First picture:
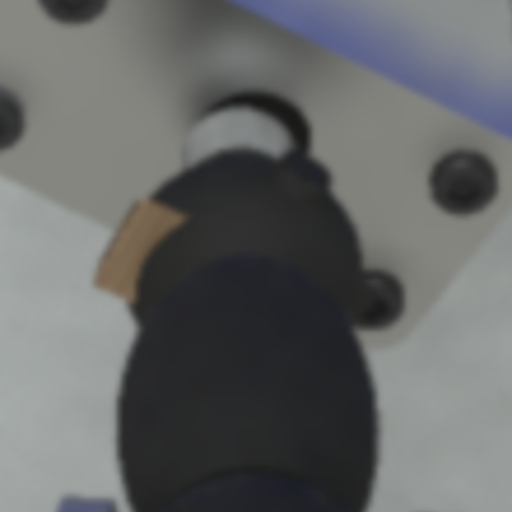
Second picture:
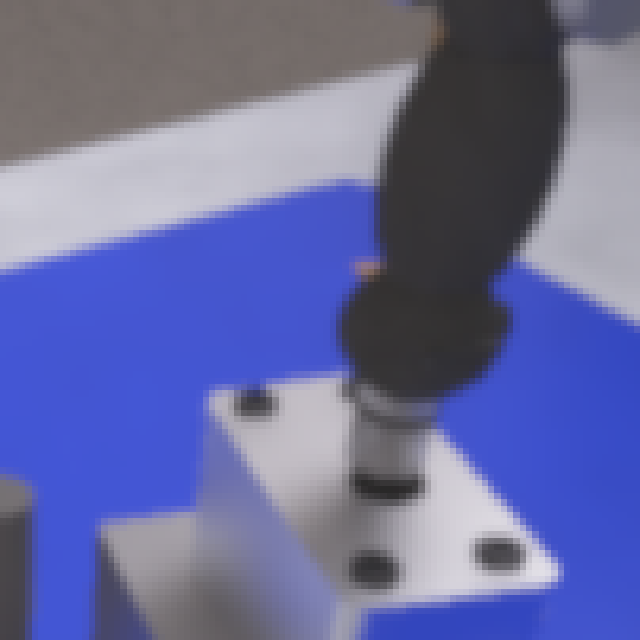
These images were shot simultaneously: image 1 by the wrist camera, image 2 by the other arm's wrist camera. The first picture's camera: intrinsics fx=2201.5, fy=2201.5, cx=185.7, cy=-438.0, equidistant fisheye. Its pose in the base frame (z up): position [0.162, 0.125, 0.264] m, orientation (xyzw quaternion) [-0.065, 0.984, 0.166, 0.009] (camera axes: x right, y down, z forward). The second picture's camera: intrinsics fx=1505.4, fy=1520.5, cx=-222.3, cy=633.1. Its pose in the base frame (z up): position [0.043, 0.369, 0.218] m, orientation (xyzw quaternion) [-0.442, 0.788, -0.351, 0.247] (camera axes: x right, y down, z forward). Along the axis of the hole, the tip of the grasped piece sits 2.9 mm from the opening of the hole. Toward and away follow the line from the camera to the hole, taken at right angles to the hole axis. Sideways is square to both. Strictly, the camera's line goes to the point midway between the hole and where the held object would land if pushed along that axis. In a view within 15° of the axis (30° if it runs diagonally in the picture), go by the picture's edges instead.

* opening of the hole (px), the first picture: [254, 139]
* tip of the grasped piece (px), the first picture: [238, 156]
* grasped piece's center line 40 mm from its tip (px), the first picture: [248, 441]
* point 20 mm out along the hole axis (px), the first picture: [251, 279]
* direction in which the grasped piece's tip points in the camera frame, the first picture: [0.00, -0.25, 0.97]
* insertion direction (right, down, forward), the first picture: [0.04, -0.33, 0.94]
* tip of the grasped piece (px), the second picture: [382, 458]
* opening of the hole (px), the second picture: [387, 482]
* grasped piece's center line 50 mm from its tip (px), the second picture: [500, 51]
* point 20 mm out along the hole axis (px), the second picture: [416, 340]
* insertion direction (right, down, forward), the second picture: [0.08, 0.77, 0.63]
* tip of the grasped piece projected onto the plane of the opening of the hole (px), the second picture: [378, 477]
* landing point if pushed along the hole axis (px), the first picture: [238, 137]
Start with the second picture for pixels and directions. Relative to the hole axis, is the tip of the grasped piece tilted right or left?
left
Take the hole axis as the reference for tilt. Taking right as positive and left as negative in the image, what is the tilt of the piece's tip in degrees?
-3.9°
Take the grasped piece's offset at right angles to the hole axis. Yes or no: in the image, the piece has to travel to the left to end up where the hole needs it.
No
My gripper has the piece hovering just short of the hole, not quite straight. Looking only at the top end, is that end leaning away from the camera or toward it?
Away from the camera.
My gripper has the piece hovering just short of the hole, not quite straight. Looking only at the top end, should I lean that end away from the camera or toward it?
Toward the camera.
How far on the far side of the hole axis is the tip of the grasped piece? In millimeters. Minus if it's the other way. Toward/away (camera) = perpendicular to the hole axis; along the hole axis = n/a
0.8
